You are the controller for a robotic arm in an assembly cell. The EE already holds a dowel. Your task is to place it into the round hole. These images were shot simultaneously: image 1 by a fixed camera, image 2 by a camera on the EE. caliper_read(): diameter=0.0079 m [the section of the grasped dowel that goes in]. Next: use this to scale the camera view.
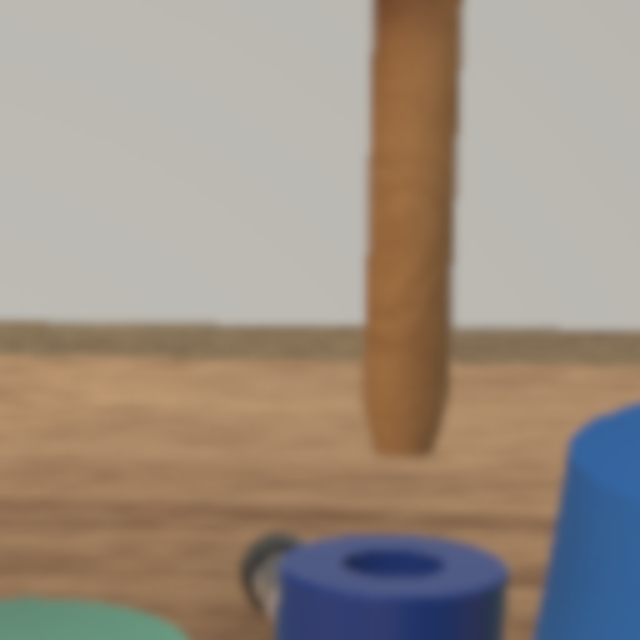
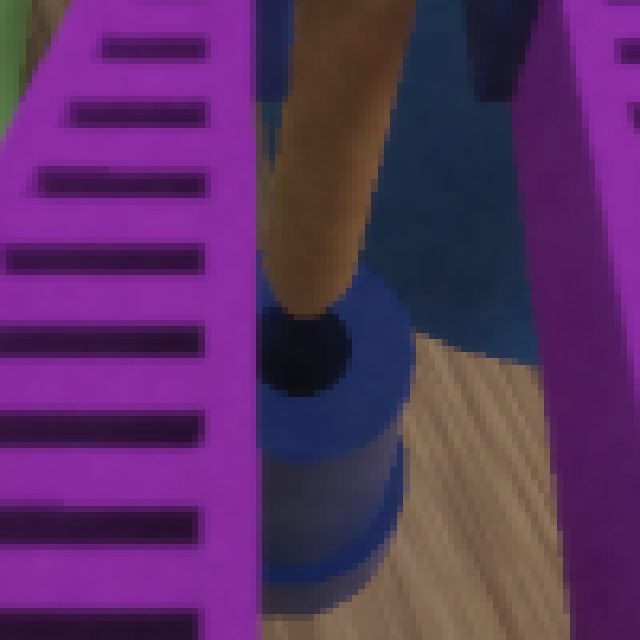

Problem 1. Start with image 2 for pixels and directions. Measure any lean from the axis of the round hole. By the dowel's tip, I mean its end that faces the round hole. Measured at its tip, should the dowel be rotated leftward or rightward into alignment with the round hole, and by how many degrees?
Rightward, 2°
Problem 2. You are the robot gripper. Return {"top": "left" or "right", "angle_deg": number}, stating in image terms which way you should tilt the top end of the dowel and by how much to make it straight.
{"top": "left", "angle_deg": 2}
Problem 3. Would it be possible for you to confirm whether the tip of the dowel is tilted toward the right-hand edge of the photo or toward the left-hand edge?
It is tilted toward the left-hand edge.
